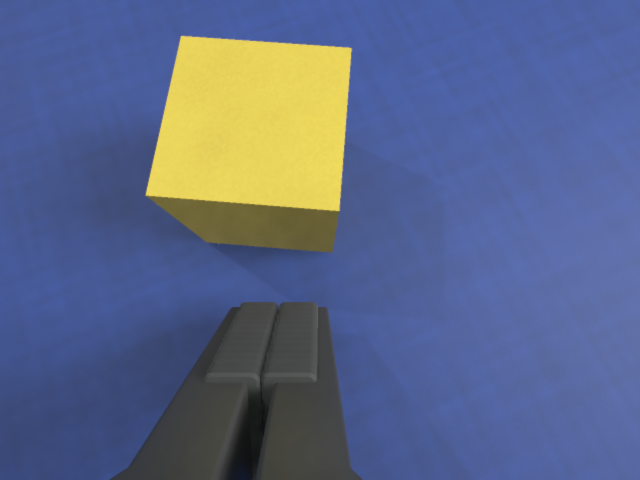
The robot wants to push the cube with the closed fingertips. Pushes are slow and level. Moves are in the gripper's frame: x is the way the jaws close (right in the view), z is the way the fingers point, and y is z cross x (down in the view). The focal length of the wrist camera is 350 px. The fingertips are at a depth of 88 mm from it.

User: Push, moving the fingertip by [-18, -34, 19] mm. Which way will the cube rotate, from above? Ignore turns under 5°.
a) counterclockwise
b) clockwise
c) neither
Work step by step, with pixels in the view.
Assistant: The push goes from [280, 344] to [218, 197].
In the view, it goes mostly up.
The center of mass is at [267, 160]. Projected to the push's height, it's at [273, 177].
The push's line passes left of the center of mass.
Pushing up, left of the center of mass, turns it clockwise.
Answer: b

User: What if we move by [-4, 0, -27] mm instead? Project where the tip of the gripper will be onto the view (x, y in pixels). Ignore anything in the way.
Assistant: [241, 429]

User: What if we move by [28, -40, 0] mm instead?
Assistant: [402, 185]
